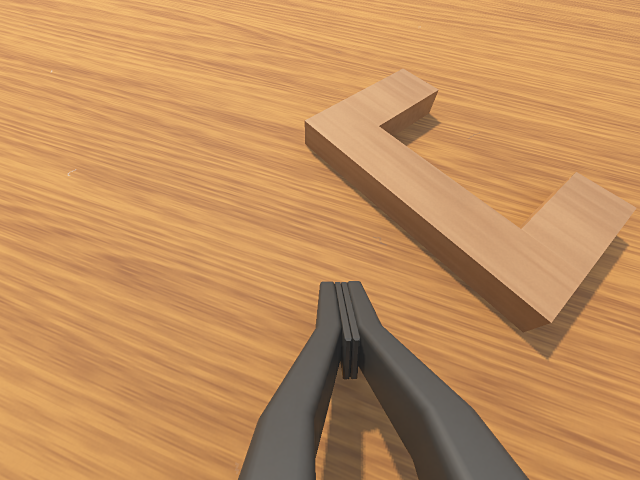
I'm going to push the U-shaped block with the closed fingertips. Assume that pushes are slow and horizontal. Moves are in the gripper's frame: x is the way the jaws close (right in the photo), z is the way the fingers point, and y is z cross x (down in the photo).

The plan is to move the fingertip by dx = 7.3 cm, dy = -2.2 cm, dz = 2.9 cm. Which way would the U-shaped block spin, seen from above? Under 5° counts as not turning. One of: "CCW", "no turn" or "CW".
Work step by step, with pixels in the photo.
The push goes from (340, 298) to (514, 207).
In the photo, it goes mostly right.
The center of mass is at (439, 180).
The push's line passes below the center of mass.
Pushing right, below the center of mass, turns it counterclockwise.
Answer: CCW
